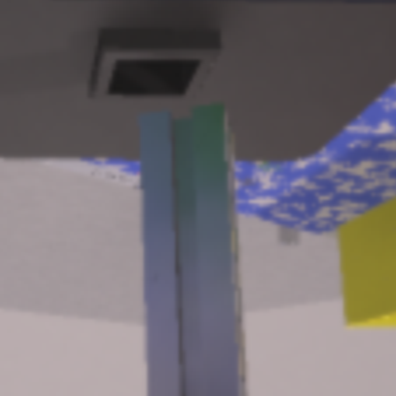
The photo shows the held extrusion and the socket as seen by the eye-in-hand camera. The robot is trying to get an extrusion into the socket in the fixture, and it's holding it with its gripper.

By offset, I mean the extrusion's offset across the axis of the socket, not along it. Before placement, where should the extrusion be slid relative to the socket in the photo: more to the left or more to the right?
It should be slid more to the left.
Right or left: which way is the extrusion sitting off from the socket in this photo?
right
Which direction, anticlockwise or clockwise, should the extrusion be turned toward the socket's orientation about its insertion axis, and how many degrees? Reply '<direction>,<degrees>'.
clockwise,21
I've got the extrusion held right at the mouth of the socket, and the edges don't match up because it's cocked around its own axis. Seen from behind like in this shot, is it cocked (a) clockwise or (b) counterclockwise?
b
